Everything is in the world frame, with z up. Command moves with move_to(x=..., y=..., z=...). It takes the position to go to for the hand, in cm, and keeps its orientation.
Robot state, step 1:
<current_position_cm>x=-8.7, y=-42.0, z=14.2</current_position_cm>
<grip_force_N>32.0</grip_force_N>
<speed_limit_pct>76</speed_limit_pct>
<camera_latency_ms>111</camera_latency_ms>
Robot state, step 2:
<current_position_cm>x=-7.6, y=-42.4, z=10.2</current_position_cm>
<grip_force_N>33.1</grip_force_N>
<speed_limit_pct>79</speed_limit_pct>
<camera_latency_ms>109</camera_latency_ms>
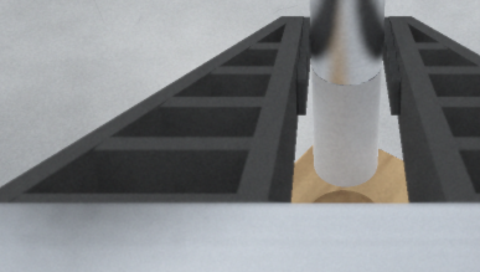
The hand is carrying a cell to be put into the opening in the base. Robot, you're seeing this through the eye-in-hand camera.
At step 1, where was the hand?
x=-8.7, y=-42.0, z=14.2
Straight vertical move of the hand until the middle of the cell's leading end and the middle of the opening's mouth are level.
move_to(x=-7.6, y=-42.4, z=9.5)
